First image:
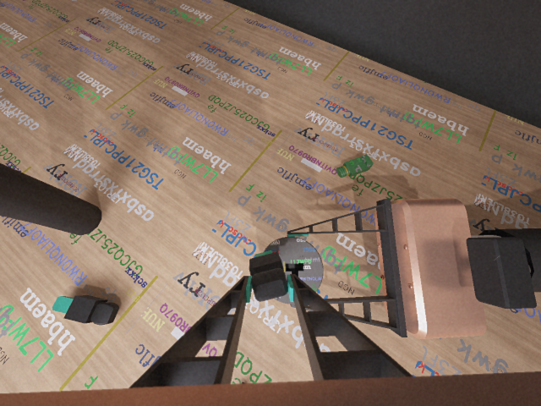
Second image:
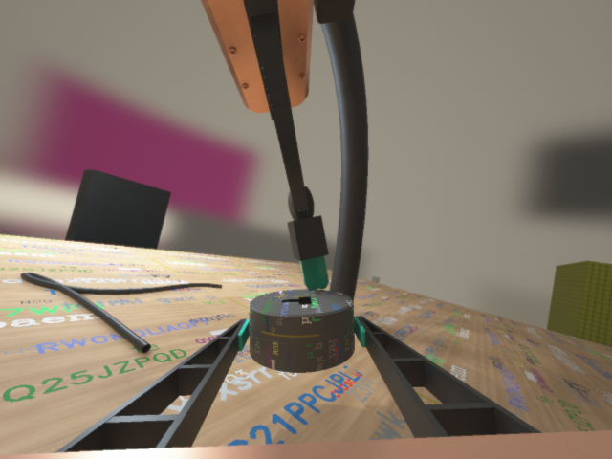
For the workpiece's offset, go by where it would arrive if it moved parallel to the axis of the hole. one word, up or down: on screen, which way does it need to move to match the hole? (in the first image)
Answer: down

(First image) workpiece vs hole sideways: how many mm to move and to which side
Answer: 27 mm, right

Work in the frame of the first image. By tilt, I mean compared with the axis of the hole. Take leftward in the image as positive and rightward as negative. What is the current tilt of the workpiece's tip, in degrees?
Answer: 4°

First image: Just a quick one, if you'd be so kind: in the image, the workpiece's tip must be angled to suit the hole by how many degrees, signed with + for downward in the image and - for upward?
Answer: +10°

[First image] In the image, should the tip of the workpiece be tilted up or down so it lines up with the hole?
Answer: down

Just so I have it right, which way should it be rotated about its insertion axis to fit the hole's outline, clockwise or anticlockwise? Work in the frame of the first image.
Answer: Clockwise
